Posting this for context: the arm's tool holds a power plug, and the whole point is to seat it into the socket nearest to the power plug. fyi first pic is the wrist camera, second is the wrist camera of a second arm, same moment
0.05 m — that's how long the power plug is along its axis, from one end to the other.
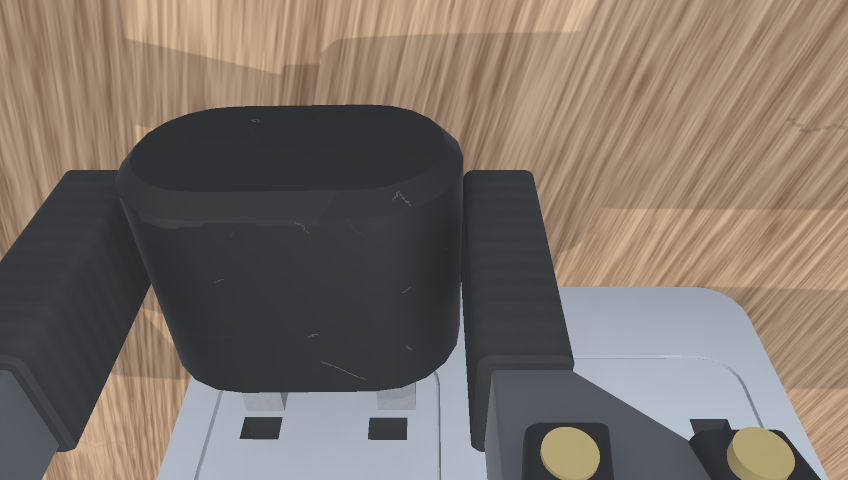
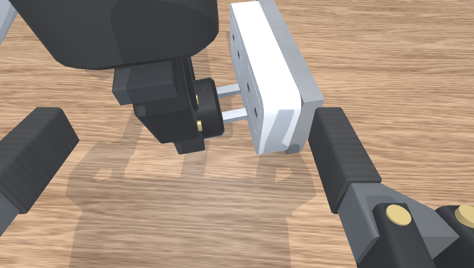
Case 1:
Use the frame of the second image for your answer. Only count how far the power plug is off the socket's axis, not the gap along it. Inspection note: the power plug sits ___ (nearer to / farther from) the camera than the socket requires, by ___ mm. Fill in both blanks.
Farther from, 2.4 mm
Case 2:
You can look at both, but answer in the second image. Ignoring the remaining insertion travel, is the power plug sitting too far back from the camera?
Yes.
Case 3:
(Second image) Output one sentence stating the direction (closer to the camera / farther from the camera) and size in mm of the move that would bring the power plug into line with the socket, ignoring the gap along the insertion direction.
Move it 2.4 mm closer to the camera.
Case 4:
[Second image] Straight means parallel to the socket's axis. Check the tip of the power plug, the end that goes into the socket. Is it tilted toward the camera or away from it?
Toward the camera
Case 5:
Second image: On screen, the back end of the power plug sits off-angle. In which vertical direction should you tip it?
Up
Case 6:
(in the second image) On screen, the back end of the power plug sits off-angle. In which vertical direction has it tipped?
Down
